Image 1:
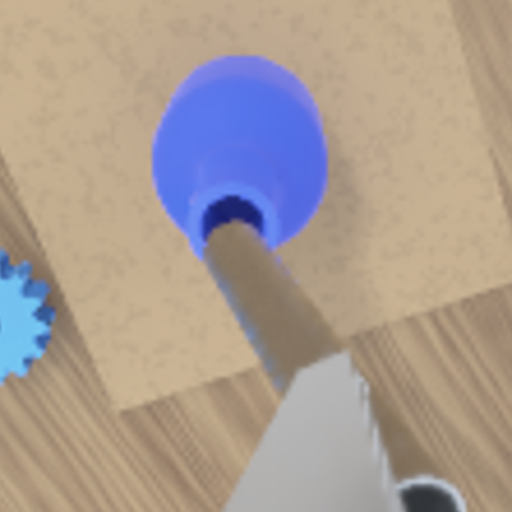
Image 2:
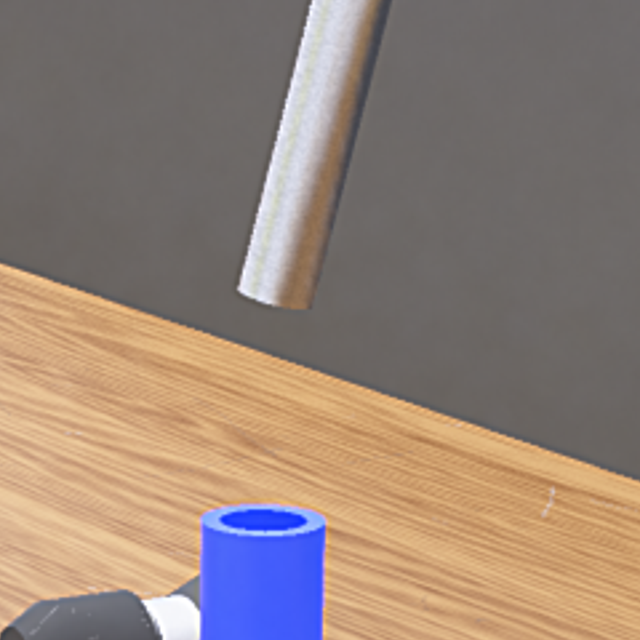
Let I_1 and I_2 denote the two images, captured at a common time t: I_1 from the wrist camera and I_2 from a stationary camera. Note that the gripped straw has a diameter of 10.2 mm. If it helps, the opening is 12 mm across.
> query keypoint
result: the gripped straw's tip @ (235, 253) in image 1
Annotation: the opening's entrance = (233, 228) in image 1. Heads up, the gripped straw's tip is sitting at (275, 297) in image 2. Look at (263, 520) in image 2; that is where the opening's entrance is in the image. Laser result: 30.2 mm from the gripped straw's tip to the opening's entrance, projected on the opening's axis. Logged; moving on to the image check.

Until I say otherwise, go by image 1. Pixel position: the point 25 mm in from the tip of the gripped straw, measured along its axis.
(270, 306)
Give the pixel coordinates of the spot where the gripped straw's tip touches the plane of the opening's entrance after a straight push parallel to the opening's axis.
(240, 207)
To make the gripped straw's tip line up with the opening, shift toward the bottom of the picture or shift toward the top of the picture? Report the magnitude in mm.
Down, 4 mm
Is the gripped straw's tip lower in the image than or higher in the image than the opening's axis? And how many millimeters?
Higher, 4 mm
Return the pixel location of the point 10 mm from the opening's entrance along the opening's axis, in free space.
(231, 243)
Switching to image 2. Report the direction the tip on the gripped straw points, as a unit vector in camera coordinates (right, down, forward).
[-0.28, 0.94, 0.20]
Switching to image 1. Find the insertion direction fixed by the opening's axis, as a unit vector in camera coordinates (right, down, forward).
[-0.07, -0.41, 0.91]
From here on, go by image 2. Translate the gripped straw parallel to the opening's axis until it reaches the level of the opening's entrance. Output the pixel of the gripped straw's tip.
(271, 513)
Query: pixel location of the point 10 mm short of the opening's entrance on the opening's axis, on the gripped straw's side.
(264, 449)
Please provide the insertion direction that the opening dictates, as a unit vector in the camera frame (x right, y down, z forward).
[-0.06, 0.97, 0.23]
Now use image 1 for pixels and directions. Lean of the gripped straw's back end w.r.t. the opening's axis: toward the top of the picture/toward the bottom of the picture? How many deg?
Down, 2 degrees
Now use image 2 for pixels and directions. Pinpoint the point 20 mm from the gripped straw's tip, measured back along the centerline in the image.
(312, 157)
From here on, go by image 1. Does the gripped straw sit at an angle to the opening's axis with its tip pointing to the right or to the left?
Left
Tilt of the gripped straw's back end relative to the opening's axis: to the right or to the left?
Right
